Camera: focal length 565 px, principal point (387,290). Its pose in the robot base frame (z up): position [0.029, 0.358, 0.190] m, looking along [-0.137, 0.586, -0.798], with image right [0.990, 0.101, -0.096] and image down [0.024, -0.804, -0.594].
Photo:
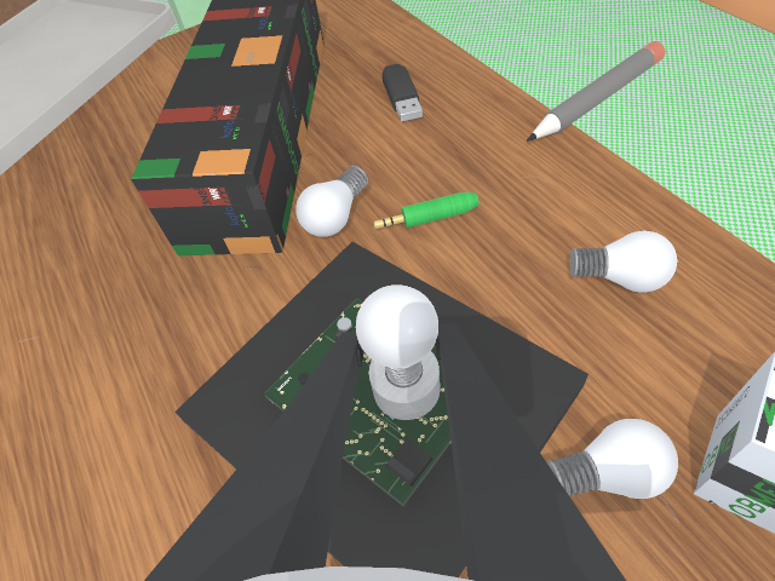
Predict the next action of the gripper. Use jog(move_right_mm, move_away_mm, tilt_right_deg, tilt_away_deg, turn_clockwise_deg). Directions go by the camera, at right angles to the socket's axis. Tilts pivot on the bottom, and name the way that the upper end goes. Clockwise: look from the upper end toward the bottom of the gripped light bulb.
jog(0.0, 0.0, 0, 0, 0)

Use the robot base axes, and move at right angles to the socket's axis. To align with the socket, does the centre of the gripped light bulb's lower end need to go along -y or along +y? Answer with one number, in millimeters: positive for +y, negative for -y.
0.0

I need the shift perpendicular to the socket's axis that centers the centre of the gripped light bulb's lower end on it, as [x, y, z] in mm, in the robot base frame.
[0.0, 0.0, 0.0]

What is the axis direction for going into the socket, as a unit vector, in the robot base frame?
[0.00, 0.00, -1.00]

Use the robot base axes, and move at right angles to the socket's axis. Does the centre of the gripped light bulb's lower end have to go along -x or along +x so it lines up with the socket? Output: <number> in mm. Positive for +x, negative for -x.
0.0
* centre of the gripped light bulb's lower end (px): (403,370)
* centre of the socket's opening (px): (403,370)
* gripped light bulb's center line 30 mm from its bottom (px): (396,319)
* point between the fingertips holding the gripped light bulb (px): (399,333)
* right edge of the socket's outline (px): (422,367)
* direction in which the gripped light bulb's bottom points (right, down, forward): [0.10, 0.60, 0.80]
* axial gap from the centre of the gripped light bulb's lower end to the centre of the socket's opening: 0.2 mm
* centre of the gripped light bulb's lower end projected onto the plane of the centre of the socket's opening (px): (403,370)
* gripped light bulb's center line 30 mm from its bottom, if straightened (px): (396,319)
